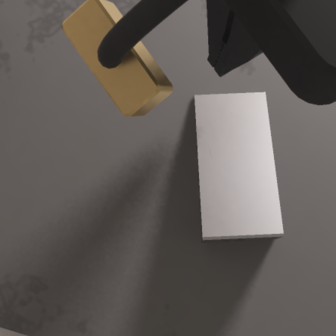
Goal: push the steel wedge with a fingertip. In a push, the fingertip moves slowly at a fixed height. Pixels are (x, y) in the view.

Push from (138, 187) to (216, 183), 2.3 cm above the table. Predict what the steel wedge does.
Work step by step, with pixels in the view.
In the view, it goes mostly right.
The center of mass is at (236, 185).
The push's line passes through the center of mass.
Pushing right, through the center of mass, slides it with almost no turn.
Answer: It slides along with almost no turn.
